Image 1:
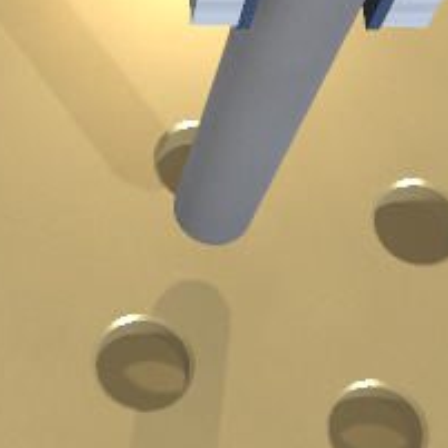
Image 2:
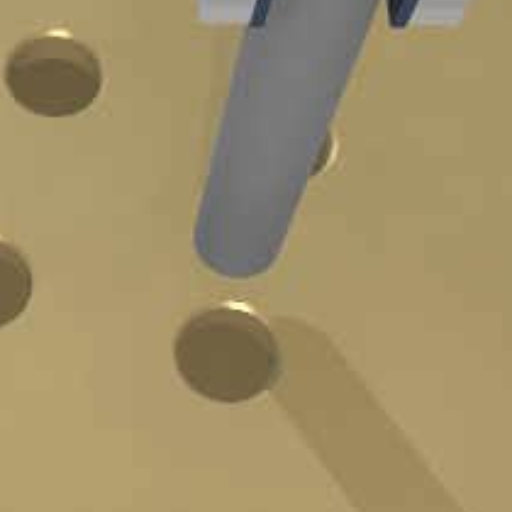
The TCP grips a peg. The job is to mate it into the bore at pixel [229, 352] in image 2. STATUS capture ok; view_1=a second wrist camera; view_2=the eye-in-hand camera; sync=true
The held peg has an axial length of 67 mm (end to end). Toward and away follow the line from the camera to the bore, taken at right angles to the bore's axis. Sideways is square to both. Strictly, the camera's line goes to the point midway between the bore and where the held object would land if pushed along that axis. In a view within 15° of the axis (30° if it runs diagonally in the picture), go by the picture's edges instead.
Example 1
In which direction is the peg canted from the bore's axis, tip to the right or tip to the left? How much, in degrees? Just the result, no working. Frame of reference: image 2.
2° right

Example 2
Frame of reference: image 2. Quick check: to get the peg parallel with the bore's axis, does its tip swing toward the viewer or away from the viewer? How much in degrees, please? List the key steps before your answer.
If it were straight, the peg would be seen about 29° from end-on
It's seen about 31° from end-on
Its top leans 31 - 29 = 2° away from the viewer, so its tip points toward the viewer
=> 2° away

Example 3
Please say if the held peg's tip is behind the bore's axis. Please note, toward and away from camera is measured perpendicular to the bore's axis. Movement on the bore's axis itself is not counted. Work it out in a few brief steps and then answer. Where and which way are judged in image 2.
Image 2: tip at (235, 243), bore at (229, 352)
Image 1: tip at (211, 212), bore at (201, 161)
Let g be the gap along the axis, d the offset away from image 2's camera, and s the offset to the right in image 2
s ≈ -5.7 mm
In image 2 it looks 15.3 mm out along the axis: 0.41 g + 0.91 d + 0.04 s = 15.3
In image 1 it looks -7.4 mm out along the axis: 0.54 g - 0.84 d + 0.1 s = -7.4
Solving: g = 8.2 mm, d = 13.4 mm
=> Yes

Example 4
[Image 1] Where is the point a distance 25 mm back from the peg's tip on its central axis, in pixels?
(244, 133)

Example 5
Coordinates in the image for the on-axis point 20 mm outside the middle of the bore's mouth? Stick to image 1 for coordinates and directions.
(221, 94)

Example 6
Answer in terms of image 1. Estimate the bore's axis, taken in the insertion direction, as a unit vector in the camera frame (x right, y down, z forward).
[-0.04, 0.31, 0.95]

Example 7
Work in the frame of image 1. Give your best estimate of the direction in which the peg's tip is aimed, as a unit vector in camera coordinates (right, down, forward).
[-0.06, 0.27, 0.96]

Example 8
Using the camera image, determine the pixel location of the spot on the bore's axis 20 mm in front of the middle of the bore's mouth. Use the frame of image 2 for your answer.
(254, 298)

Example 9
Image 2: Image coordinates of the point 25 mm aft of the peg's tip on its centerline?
(266, 146)

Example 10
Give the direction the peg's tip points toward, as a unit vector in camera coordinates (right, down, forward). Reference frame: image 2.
[-0.03, 0.34, 0.94]

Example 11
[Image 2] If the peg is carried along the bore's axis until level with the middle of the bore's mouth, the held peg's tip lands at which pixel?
(226, 267)

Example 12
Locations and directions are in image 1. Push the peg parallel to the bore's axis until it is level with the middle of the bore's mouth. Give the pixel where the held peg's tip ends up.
(203, 234)

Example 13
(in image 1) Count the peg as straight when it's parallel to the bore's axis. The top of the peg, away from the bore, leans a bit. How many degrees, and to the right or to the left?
2° to the right

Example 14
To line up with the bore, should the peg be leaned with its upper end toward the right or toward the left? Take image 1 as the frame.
Its upper end should be leaned toward the left.
